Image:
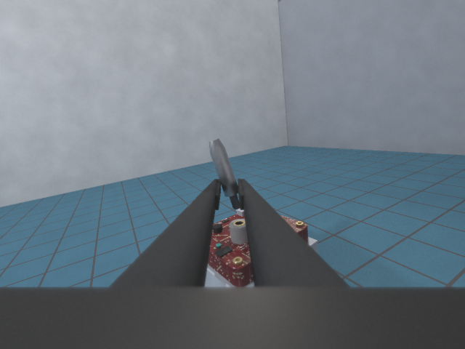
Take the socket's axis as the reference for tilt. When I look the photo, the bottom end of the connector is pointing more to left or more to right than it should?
right
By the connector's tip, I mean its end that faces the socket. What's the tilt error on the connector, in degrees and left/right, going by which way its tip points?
11° right
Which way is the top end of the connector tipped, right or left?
It's tipped left.
